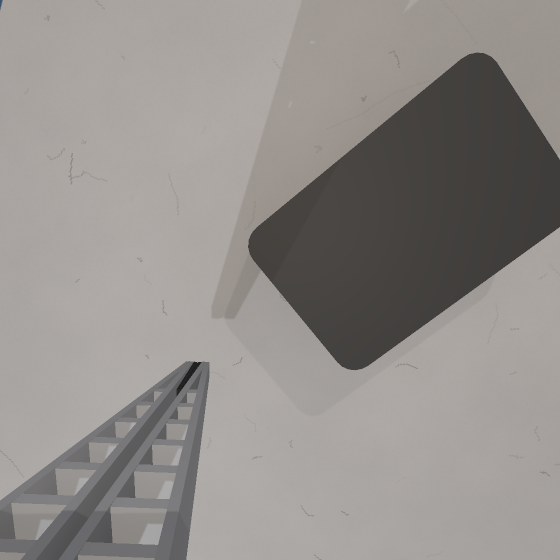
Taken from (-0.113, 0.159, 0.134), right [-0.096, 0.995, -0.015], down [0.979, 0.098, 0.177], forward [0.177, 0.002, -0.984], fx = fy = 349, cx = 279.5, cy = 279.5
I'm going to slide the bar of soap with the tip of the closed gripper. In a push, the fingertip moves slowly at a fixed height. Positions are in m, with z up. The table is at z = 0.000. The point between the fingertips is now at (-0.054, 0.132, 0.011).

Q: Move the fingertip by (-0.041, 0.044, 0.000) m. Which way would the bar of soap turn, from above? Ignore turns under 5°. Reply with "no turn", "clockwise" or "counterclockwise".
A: no turn
